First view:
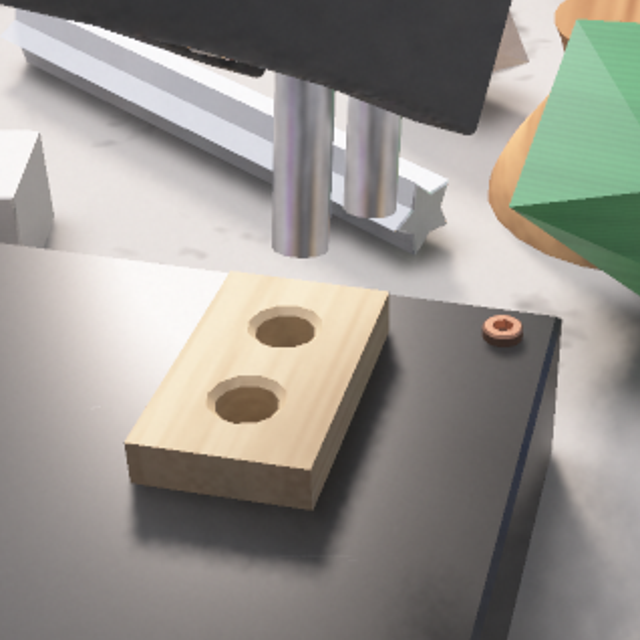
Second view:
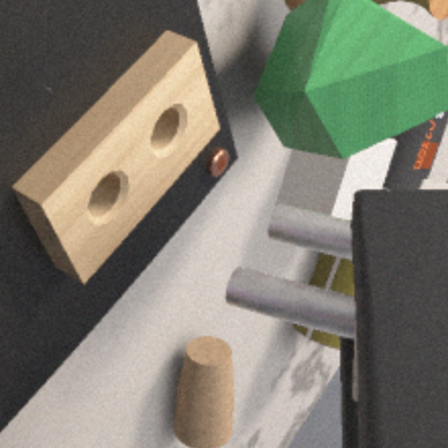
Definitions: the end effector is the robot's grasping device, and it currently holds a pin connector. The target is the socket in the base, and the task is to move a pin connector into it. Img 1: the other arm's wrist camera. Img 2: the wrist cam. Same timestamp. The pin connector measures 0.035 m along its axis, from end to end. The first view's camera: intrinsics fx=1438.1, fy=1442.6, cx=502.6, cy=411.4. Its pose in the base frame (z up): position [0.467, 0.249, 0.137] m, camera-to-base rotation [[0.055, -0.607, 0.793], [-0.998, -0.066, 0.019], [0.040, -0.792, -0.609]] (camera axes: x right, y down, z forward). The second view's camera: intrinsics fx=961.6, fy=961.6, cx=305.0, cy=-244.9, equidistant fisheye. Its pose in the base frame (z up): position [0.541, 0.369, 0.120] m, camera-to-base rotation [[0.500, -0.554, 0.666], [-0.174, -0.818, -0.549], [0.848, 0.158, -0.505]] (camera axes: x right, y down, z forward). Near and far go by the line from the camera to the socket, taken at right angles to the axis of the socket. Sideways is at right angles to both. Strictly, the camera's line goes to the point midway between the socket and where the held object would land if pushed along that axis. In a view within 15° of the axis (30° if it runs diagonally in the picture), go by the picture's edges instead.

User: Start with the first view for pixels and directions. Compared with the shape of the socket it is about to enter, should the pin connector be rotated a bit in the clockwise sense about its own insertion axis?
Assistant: No

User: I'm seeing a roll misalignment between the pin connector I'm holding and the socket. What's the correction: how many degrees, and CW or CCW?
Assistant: 15° CCW

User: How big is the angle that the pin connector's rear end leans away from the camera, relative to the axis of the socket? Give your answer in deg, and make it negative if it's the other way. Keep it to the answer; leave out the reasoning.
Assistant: 10

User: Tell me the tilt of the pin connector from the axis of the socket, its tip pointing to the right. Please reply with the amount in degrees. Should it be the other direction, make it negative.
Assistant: -4

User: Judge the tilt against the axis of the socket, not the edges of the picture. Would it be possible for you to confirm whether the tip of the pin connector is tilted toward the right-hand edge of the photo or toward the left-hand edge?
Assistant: It is tilted toward the left-hand edge.

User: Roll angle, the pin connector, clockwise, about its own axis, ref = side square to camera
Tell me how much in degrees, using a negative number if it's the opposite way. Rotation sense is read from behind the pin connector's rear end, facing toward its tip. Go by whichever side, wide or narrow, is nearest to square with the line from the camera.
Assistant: 29

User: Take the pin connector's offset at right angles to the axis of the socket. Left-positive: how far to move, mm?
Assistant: 7 mm

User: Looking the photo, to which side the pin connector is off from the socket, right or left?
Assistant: Right

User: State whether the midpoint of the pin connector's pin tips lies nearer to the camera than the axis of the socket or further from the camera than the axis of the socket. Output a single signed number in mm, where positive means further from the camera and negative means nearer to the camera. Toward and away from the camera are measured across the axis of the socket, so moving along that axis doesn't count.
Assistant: -3
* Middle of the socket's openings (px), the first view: (266, 361)
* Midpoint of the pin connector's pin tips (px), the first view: (336, 227)
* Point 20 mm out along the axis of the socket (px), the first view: (252, 170)
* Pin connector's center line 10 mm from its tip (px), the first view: (341, 114)
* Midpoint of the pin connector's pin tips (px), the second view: (255, 252)
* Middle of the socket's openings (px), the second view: (139, 163)
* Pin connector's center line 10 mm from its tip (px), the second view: (336, 273)
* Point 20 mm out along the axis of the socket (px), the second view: (280, 230)
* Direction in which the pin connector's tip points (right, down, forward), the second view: [-0.93, -0.09, 0.35]
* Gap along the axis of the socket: 16 mm
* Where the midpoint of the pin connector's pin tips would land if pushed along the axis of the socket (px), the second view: (151, 201)
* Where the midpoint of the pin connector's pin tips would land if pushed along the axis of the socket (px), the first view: (341, 374)

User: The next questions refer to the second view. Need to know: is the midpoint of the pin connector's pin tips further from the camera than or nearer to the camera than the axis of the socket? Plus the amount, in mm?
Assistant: Further, 6 mm

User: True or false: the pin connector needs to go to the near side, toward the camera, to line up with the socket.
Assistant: True
